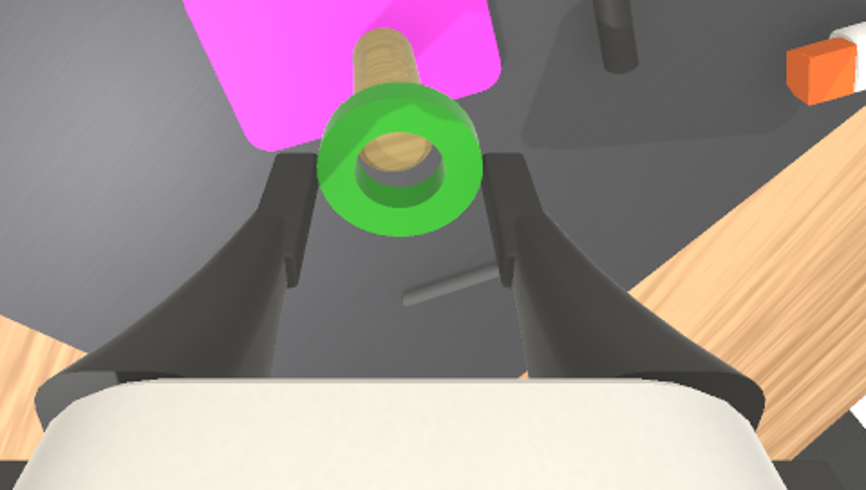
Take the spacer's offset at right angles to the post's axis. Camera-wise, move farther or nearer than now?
Nearer

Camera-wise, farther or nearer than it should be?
Farther

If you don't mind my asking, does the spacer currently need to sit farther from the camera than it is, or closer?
closer

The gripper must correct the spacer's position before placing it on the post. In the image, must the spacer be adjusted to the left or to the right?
To the left

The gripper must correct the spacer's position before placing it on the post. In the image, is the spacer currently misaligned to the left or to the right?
To the right

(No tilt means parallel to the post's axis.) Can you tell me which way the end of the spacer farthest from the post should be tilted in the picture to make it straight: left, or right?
Right

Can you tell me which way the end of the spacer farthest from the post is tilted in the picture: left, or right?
Left

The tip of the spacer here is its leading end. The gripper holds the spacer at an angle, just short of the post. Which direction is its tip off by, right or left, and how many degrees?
Right, 5 degrees
